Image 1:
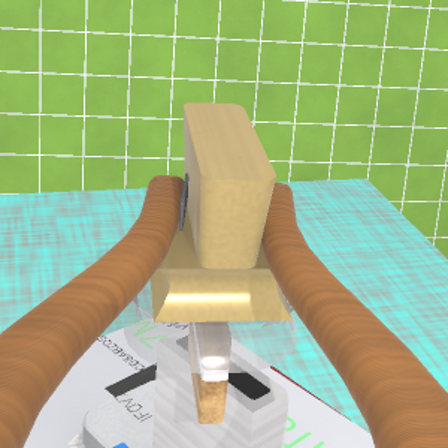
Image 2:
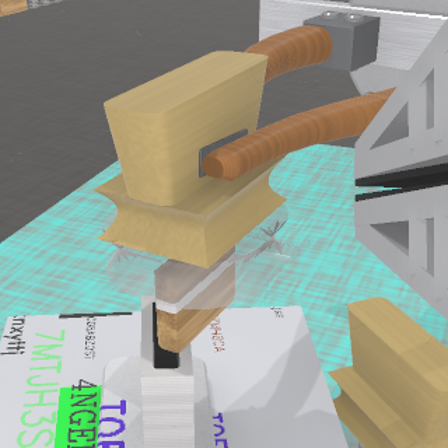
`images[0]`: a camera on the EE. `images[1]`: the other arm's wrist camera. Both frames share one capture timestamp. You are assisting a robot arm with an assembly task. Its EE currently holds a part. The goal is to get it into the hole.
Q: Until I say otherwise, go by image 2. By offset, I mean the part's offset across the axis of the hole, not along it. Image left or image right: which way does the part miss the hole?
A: Image right
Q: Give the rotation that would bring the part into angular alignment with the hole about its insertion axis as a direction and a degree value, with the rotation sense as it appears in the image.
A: anticlockwise 34 deg
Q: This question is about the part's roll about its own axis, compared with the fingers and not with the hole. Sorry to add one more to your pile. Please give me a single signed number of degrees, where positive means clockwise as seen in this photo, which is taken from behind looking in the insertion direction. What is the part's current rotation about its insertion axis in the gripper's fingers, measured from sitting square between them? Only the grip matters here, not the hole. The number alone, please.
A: -8
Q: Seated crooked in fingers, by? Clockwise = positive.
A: -8°
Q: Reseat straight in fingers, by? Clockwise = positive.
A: +8°
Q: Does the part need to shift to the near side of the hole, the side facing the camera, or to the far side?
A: near
